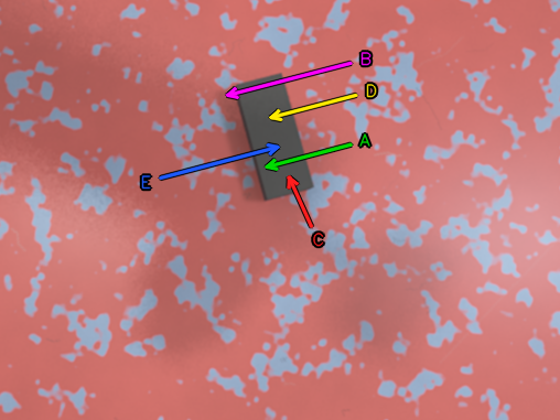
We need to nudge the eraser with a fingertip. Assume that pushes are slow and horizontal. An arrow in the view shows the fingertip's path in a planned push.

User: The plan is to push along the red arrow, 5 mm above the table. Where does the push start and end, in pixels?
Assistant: From (311, 226) to (289, 177)

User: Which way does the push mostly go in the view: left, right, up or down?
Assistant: up

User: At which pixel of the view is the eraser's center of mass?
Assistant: (272, 138)

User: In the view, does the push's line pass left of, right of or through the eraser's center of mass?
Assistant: Through it

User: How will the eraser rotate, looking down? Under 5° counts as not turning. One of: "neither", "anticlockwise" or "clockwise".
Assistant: neither
